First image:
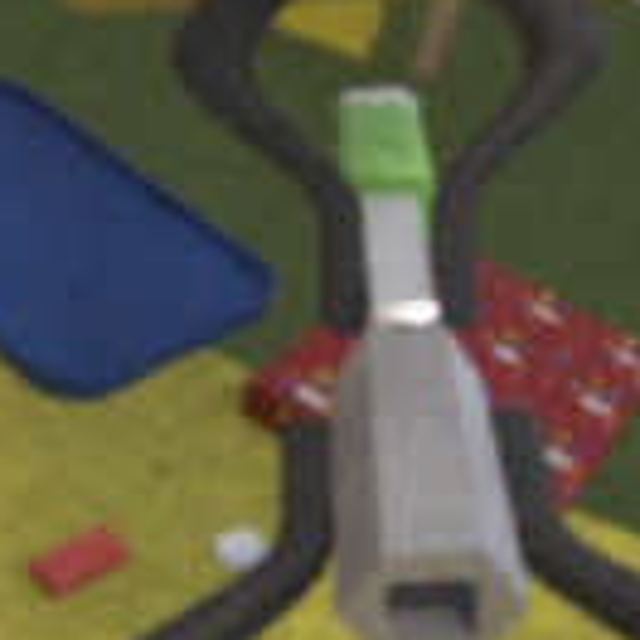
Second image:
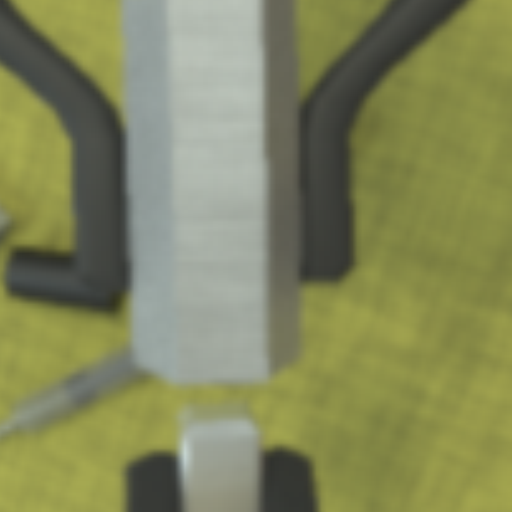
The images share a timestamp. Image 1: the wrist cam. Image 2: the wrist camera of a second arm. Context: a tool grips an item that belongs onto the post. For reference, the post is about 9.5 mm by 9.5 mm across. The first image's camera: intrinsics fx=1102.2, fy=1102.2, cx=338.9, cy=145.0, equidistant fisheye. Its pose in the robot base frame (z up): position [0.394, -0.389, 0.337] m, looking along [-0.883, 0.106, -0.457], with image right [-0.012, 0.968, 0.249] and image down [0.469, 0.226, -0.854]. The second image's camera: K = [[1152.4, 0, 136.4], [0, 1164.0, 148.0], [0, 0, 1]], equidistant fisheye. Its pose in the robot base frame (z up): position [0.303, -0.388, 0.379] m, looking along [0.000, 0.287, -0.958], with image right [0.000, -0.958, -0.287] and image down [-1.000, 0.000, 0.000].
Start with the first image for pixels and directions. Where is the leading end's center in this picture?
(405, 380)

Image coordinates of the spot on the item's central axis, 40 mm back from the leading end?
(429, 582)

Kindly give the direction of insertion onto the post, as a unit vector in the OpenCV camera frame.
[-0.01, -0.37, 0.93]

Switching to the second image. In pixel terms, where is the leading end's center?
(217, 362)

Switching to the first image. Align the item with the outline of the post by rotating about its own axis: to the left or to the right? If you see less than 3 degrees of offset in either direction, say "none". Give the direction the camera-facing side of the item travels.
none

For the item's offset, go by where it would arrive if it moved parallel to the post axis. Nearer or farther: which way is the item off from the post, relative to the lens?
Farther

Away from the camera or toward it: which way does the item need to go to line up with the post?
toward

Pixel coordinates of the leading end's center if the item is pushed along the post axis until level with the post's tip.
(403, 360)

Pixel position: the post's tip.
(404, 340)

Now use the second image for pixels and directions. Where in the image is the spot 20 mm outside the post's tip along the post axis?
(215, 248)

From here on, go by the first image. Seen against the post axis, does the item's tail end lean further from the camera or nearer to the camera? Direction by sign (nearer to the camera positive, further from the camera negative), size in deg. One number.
0

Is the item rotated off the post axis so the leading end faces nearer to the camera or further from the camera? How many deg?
0 degrees

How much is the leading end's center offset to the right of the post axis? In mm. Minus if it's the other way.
-1

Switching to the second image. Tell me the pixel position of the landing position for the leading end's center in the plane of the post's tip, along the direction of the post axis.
(218, 403)

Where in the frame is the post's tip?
(218, 411)

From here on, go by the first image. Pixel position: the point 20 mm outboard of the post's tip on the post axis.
(415, 424)

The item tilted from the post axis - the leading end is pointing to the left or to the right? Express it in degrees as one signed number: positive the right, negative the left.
0
